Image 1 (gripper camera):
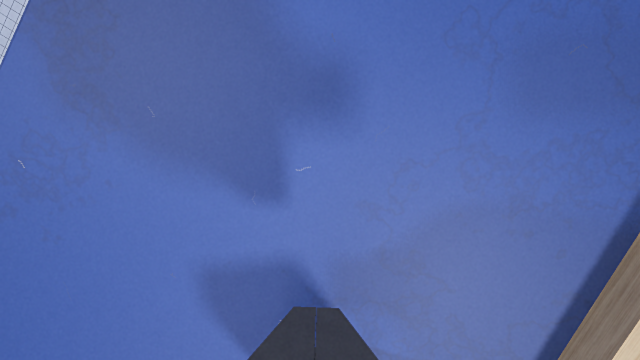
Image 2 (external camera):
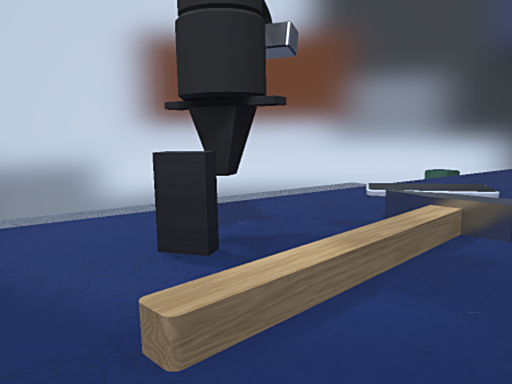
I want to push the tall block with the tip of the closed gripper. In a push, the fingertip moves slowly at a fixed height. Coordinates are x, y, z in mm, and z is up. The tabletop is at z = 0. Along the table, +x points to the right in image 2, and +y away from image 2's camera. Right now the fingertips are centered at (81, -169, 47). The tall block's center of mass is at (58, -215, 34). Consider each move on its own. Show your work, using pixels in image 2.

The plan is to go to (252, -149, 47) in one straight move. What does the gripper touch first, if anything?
Path of the gripper's tip: (225, 175) to (433, 168)
Height above the table: 47 mm to 47 mm
Nothing is in the way.
Answer: Nothing

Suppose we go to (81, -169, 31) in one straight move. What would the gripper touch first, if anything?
Path of the gripper's tip: (225, 175) to (225, 194)
Height above the table: 47 mm to 31 mm
Nothing is in the way.
Answer: Nothing

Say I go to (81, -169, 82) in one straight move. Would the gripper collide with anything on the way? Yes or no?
Path of the gripper's tip: (225, 175) to (223, 129)
Height above the table: 47 mm to 82 mm
Nothing is in the way.
Answer: No
